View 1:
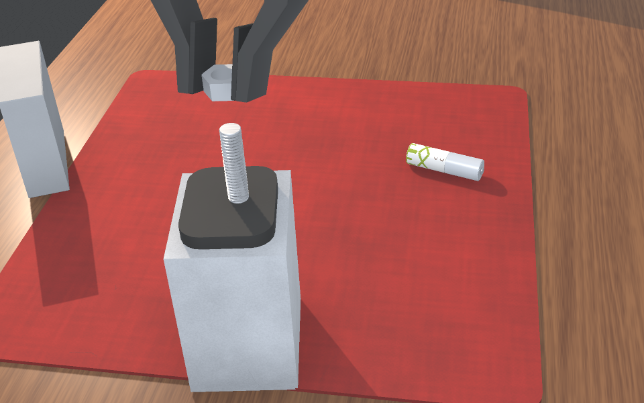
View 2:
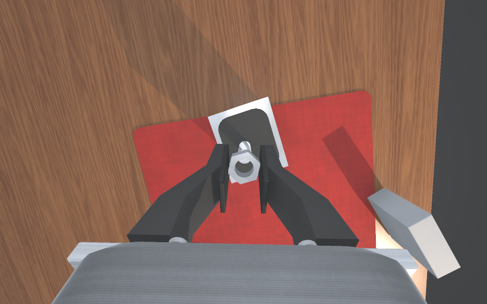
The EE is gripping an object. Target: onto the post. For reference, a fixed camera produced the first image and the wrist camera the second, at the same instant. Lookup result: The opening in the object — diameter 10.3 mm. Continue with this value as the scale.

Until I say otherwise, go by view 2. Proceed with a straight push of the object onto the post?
Yes. It's lined up and straight, so guide it straight on.
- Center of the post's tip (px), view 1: [229, 128]
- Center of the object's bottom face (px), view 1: [225, 91]
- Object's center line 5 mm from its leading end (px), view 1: [223, 81]
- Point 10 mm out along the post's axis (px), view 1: [227, 109]
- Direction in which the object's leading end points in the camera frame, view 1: [0.05, 0.78, 0.62]
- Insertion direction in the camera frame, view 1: [0.04, 0.79, 0.62]
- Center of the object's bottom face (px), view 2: [244, 164]
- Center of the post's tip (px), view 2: [244, 156]
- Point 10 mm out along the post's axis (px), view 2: [244, 160]
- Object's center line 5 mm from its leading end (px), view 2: [244, 166]
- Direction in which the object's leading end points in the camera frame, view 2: [0.01, -0.19, 0.98]
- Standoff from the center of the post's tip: 18.9 mm
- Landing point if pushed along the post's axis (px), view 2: [244, 156]
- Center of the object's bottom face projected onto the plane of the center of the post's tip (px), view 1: [229, 128]
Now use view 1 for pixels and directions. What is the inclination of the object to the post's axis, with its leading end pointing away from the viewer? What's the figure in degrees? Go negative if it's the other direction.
1
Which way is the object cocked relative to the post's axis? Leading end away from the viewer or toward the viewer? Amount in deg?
Away, 1 degree
